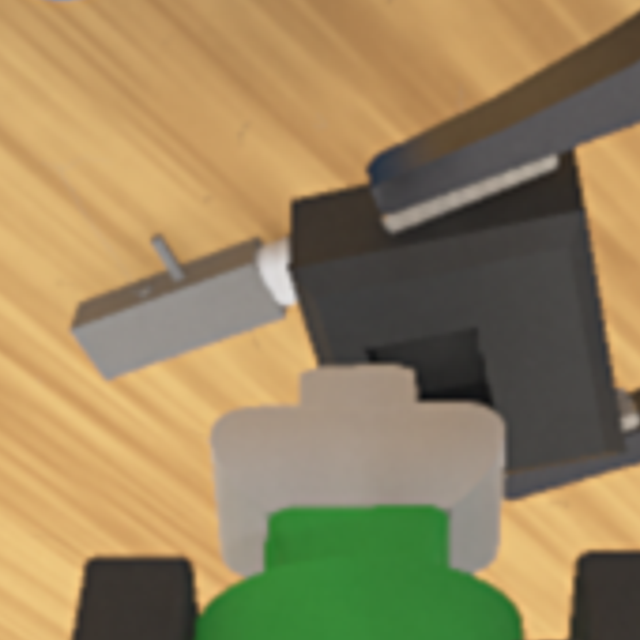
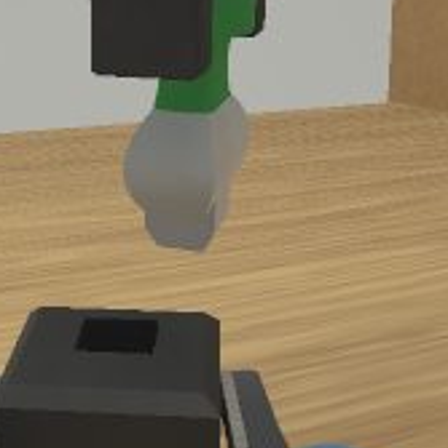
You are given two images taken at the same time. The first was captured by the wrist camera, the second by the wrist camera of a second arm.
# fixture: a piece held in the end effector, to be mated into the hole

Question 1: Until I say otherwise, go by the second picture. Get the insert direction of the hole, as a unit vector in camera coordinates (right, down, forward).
[0.00, 0.96, 0.27]
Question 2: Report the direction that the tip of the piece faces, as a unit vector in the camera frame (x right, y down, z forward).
[-0.03, 0.96, 0.29]
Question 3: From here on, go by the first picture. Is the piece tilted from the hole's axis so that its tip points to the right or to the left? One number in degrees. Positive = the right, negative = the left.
0
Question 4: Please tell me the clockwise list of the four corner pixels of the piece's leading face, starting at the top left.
(320, 366), (394, 365), (394, 425), (323, 426)
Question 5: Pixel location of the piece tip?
(358, 396)
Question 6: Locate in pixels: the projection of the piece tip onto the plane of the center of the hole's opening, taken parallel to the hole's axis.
(358, 316)
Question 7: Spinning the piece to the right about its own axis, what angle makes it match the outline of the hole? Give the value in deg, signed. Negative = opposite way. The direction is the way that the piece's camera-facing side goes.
-12
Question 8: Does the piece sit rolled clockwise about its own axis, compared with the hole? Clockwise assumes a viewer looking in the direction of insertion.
yes
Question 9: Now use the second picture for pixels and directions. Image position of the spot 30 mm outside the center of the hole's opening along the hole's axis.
(117, 141)
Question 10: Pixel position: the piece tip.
(186, 241)
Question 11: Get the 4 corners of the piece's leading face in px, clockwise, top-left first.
(170, 231), (213, 237), (203, 252), (158, 246)
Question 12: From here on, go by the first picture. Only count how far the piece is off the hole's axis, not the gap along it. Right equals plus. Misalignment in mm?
-7.3 mm
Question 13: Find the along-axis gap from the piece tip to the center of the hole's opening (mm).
13.2 mm
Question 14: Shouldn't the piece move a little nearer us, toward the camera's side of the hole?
No
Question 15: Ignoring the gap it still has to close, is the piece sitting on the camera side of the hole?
Yes
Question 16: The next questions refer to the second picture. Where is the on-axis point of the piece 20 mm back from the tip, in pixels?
(192, 112)
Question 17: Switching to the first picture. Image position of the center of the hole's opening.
(431, 384)
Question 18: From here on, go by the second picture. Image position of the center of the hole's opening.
(117, 334)
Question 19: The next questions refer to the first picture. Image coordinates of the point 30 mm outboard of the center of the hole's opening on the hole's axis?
(441, 582)
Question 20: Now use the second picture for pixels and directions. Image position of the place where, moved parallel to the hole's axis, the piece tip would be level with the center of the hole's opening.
(184, 321)
